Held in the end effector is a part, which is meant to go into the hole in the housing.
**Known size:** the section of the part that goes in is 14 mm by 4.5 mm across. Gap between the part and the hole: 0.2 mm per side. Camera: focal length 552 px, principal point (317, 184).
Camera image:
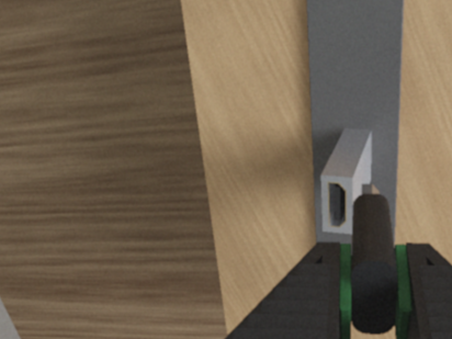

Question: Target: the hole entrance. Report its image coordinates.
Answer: (337, 205)
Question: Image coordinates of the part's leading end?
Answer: (369, 208)
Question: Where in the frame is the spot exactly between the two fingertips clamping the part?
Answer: (372, 261)
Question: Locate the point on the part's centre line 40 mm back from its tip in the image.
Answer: (373, 295)
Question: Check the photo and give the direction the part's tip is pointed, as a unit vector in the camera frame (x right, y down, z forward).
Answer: [0.07, -0.38, 0.92]
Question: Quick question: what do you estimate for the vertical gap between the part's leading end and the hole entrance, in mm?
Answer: 13.0 mm
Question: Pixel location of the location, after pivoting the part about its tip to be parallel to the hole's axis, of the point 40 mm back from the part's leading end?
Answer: (340, 308)
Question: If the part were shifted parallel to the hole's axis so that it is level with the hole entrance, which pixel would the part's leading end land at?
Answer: (376, 185)
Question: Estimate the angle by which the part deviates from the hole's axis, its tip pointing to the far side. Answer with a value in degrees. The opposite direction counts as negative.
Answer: 8
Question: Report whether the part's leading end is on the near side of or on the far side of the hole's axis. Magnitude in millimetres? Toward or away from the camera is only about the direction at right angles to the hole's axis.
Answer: near side, 10.3 mm
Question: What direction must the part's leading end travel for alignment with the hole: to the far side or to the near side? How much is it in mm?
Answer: far side, 10.3 mm
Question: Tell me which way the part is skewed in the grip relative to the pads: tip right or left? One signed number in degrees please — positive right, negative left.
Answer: 1
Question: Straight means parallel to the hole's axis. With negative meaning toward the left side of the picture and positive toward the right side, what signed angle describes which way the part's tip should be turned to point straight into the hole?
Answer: +7°
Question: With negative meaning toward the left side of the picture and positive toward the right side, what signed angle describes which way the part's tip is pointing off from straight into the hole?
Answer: -7°
